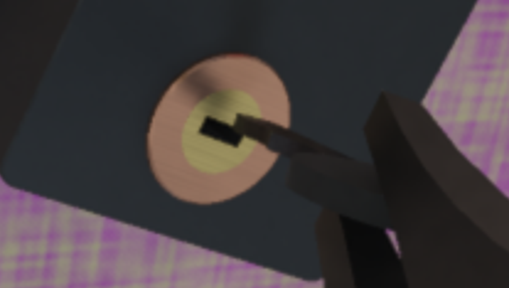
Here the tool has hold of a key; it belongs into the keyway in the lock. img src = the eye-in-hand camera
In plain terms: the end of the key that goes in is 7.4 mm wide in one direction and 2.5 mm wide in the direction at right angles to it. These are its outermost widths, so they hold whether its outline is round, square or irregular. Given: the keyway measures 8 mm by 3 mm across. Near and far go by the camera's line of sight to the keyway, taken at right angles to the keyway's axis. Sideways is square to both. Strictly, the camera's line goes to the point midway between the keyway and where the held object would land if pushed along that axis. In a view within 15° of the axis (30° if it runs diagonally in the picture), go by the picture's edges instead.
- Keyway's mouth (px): [222, 131]
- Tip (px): [241, 122]
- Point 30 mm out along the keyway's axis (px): [332, 217]
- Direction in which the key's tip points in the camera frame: [-0.35, -0.26, 0.90]
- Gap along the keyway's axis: 3.0 mm
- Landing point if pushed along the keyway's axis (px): [231, 114]
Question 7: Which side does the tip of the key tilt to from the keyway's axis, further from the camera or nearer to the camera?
Further
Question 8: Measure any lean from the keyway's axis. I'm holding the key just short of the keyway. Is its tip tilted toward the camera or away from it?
Away from the camera.
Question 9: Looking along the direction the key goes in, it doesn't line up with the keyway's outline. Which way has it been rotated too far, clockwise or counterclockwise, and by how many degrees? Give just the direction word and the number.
counterclockwise 10
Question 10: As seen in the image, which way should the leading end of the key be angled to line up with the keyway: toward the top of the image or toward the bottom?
top
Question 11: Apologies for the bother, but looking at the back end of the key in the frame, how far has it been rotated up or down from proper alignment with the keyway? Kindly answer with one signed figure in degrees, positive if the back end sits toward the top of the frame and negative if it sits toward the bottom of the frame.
+5°
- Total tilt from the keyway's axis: 11°
